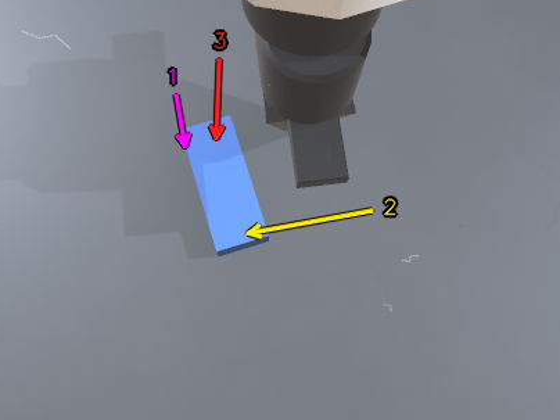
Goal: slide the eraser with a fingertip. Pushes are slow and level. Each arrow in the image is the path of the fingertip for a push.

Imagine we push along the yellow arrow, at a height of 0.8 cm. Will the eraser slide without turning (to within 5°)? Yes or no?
No

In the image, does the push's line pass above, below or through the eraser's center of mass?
Below it

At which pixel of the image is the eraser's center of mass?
(224, 185)

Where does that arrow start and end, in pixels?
From (371, 210) to (248, 233)
